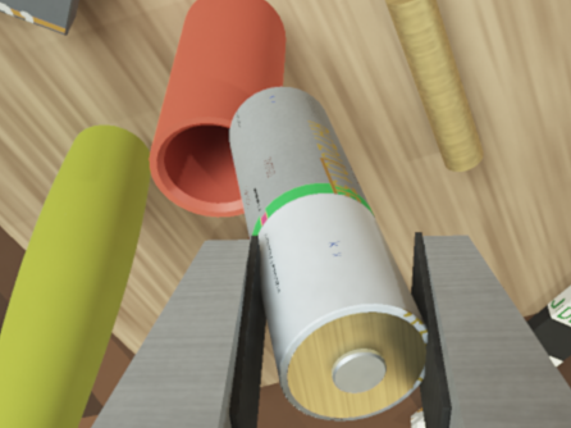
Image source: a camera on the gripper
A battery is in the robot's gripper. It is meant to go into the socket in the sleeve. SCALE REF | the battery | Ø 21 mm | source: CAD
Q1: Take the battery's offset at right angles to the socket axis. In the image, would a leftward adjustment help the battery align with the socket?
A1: Yes
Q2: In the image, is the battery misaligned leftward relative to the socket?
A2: No
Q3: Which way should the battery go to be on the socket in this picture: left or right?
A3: left
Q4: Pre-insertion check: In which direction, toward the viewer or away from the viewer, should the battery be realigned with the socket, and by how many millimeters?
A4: Away from the viewer, 13.8 mm
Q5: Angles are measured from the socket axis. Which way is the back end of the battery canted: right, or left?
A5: It's canted right.
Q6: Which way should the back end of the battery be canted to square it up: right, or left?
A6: It should be canted left.
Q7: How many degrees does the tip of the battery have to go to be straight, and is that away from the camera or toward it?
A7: 11.5°, toward the camera
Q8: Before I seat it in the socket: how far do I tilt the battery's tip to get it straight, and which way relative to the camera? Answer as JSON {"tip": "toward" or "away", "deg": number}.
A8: {"tip": "toward", "deg": 11.5}
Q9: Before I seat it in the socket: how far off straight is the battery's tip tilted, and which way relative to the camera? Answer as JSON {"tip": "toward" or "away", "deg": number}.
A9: {"tip": "away", "deg": 11.5}
